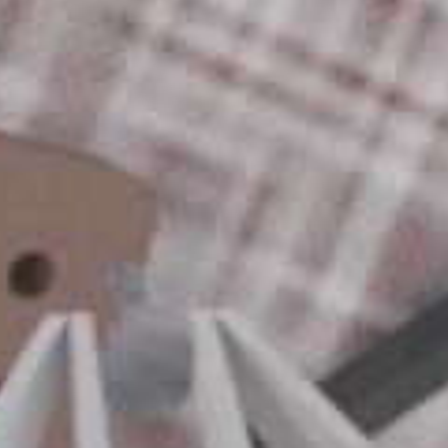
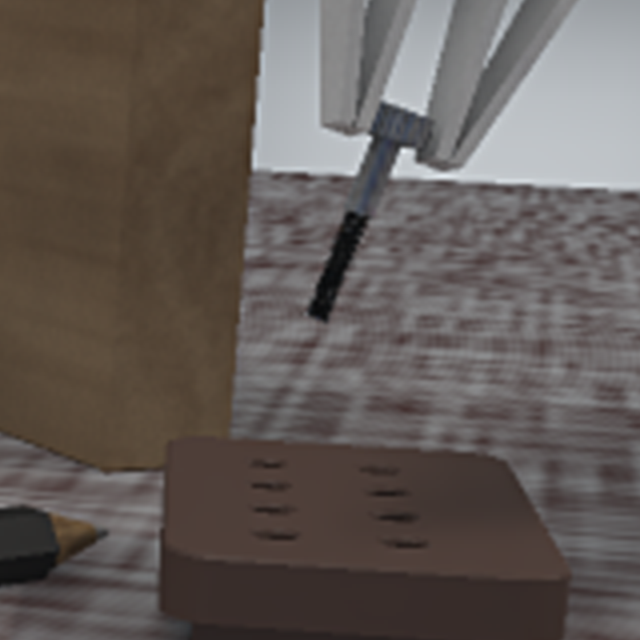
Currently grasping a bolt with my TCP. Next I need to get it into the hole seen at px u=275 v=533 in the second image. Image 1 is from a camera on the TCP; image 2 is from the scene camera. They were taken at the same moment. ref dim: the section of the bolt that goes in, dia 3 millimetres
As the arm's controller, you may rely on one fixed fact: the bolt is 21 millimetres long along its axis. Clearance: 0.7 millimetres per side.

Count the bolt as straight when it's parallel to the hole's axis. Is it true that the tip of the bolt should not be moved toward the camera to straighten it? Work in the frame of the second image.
Yes
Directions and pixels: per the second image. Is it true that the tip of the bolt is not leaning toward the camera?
No
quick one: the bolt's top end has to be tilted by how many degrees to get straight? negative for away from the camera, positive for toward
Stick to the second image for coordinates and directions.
+8°
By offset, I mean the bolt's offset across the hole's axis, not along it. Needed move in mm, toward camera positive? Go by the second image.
-6 mm
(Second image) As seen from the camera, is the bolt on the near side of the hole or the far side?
near
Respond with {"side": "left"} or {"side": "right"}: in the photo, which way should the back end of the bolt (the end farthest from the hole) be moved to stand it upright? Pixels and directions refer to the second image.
{"side": "left"}
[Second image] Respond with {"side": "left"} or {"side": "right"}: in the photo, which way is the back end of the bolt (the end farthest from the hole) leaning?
{"side": "right"}
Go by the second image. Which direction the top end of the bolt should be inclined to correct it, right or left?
It should be inclined to the left.
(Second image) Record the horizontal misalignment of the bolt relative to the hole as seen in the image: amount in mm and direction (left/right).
2 mm right
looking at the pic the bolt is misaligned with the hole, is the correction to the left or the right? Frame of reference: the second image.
to the left
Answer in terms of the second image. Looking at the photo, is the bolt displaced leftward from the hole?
No
